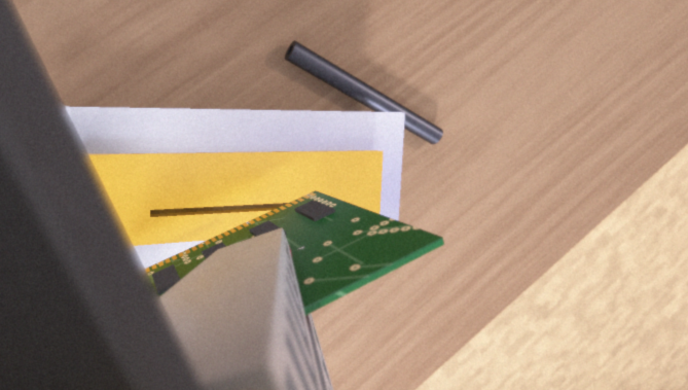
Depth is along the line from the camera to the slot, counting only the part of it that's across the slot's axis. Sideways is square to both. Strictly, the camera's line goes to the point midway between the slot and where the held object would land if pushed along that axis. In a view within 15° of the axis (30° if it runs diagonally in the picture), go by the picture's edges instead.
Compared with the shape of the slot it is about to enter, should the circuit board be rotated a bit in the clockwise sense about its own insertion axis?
Yes

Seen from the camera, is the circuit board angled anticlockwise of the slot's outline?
Yes

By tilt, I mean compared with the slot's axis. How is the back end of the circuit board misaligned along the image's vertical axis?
Tilted down

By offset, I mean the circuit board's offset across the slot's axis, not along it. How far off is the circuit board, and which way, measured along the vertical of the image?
13.0 mm toward the bottom

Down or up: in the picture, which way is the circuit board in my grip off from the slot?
down

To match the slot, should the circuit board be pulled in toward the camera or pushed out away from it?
Pushed out
